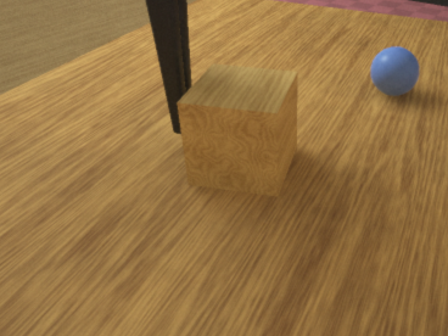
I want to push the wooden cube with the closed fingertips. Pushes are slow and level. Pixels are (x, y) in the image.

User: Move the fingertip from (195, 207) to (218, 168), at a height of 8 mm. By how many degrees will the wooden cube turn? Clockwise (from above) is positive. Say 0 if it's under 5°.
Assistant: 9
